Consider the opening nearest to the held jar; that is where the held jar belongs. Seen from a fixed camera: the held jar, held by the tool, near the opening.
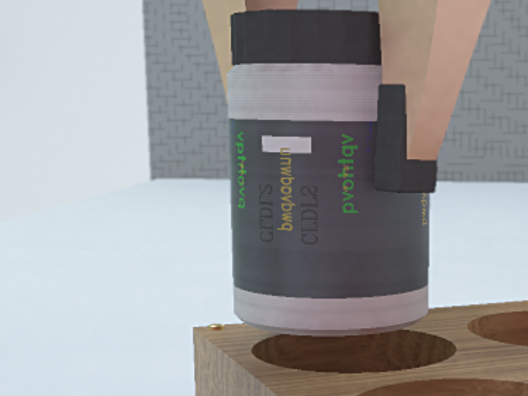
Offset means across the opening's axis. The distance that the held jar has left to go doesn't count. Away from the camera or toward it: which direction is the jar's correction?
Toward the camera.

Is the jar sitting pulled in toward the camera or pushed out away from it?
Pushed out away from the camera, 5 mm.

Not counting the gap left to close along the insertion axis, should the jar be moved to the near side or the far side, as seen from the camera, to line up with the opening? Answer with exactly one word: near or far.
near

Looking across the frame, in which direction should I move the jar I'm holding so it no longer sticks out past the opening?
To the right.

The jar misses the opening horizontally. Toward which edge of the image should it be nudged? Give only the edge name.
right

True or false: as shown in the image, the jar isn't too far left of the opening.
False
